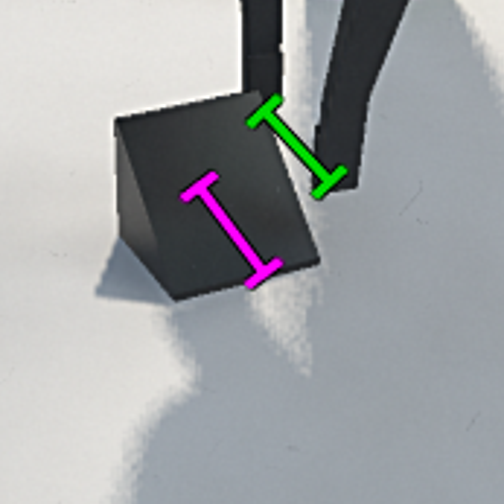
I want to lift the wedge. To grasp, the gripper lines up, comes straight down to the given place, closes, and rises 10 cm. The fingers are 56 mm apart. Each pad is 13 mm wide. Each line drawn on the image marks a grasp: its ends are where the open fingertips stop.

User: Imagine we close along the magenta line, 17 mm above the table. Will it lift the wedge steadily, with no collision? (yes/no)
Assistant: no
